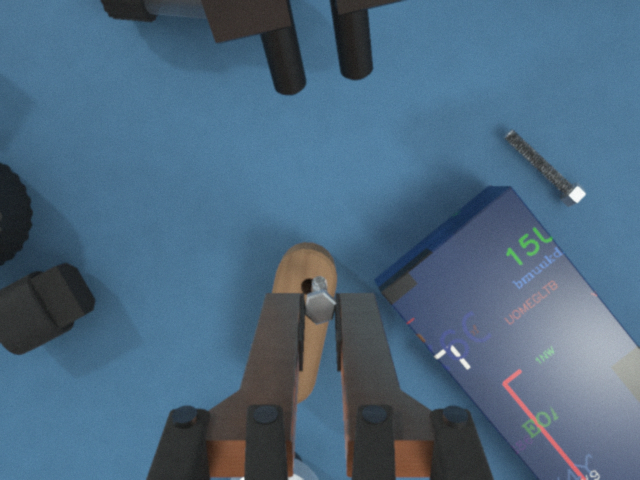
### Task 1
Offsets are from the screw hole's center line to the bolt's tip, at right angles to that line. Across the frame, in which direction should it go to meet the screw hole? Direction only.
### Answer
left

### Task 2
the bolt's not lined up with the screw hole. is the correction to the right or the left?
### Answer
to the left

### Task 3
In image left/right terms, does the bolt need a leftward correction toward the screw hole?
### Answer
Yes

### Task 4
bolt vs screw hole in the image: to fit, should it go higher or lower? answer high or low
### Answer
low

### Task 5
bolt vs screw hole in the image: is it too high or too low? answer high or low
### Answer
high
